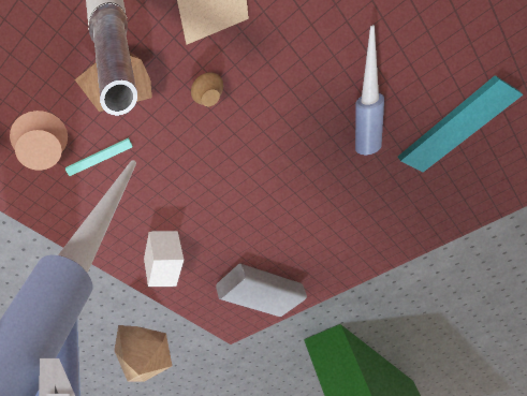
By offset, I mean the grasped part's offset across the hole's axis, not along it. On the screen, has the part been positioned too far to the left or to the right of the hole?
It has been positioned too far to the right.
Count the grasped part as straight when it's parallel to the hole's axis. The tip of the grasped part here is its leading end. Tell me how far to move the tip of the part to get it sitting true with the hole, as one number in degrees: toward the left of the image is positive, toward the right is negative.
24.8°
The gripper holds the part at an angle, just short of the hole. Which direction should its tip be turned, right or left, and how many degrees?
Left, 24.8 degrees
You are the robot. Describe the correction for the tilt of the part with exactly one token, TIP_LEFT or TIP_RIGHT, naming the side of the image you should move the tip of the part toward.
TIP_LEFT
